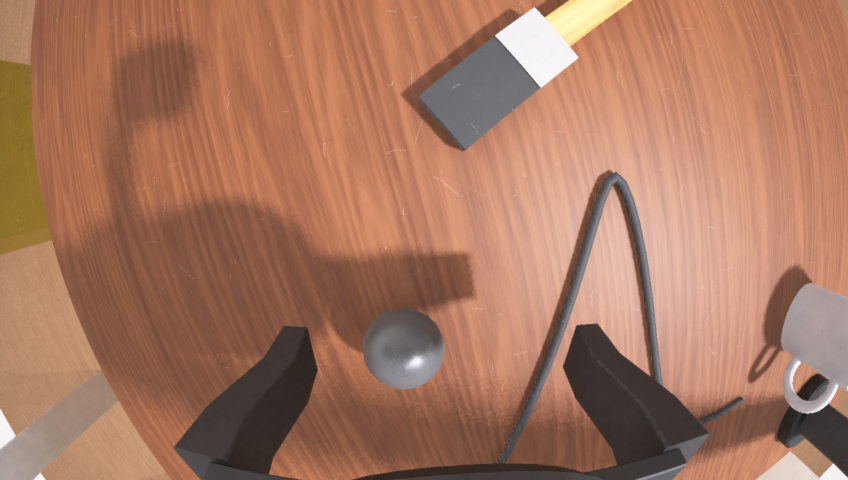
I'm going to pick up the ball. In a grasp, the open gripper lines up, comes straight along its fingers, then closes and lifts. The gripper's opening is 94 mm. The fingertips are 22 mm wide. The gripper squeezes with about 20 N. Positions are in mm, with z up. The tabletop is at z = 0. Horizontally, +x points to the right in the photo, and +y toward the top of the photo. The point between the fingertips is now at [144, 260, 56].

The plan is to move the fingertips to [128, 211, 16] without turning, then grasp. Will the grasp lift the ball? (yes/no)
no

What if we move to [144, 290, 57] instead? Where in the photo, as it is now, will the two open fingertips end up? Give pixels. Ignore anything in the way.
[303, 270] and [581, 270]

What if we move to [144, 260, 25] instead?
[332, 317] and [543, 315]

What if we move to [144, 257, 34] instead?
[327, 333] and [549, 331]

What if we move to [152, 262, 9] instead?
[354, 301] and [548, 299]

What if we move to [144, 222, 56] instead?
[324, 428] and [552, 424]

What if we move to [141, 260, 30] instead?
[321, 321] and [540, 321]

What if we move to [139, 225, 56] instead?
[310, 421] and [541, 420]

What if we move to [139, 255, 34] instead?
[315, 334] and [538, 334]
